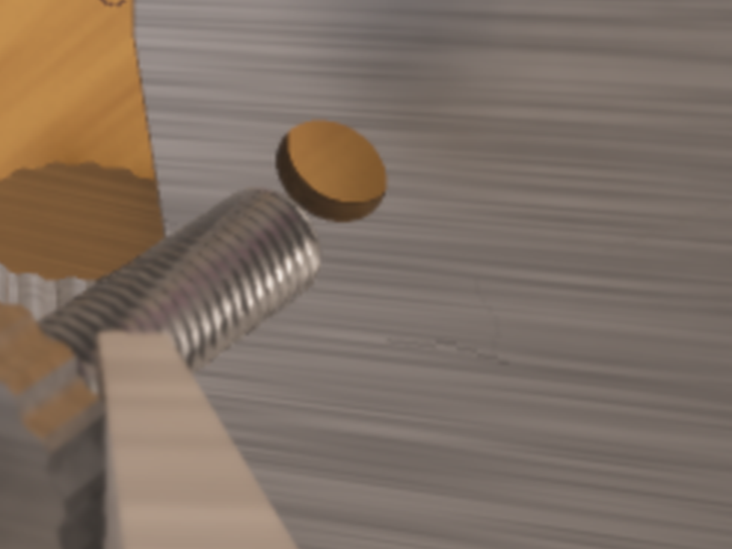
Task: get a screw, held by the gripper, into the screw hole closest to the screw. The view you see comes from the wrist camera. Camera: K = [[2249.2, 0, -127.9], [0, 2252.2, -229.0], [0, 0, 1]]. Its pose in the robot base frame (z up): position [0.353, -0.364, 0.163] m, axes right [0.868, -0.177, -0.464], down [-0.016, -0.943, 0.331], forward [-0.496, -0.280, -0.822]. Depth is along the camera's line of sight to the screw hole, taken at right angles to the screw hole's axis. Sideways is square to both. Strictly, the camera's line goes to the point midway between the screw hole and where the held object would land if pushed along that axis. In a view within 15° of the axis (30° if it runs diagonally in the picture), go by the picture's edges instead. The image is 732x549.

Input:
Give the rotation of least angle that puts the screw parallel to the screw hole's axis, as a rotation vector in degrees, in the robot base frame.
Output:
[8, 11, 0]
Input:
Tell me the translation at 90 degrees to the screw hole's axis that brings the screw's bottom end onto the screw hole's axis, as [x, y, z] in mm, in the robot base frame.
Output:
[-0.9, -2.9, 0.0]
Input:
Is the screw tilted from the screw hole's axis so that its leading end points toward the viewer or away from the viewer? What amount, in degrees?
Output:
0°
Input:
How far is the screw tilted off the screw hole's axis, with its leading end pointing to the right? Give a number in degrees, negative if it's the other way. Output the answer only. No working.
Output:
+14
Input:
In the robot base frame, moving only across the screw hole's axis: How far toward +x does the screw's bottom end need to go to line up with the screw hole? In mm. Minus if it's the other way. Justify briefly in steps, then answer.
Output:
Move to the right ≈ 0.9 mm, along [0.83, -0.56, 0.00]
Move away from the viewer ≈ 2.9 mm, along [-0.56, -0.83, 0.00]
x: 0.9 × 0.83 + 2.9 × -0.56 = -0.9 mm
Answer: -0.9
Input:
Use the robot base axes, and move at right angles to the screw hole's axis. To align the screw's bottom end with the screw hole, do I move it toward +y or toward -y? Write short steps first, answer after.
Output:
Move to the right ≈ 0.9 mm, along [0.83, -0.56, 0.00]
Move away from the viewer ≈ 2.9 mm, along [-0.56, -0.83, 0.00]
y: 0.9 × -0.56 + 2.9 × -0.83 = -2.9 mm
Answer: -y
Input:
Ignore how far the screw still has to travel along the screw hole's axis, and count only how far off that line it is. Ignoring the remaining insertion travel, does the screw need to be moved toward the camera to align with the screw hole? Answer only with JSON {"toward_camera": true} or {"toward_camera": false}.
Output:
{"toward_camera": false}
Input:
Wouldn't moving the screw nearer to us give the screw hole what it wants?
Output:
No
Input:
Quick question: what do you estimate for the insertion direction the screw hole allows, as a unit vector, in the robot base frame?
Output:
[0.00, 0.00, -1.00]
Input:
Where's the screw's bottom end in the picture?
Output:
(271, 241)
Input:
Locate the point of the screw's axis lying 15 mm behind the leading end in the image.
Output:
(148, 326)
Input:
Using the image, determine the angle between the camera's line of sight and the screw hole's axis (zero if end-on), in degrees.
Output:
34°
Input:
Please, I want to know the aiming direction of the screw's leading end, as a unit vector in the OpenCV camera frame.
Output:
[0.64, -0.20, 0.74]
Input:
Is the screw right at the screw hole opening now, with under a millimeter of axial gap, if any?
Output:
No
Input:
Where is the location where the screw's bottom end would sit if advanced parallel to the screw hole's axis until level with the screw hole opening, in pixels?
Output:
(337, 137)
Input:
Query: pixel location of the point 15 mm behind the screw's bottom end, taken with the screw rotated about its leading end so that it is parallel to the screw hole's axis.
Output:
(194, 364)
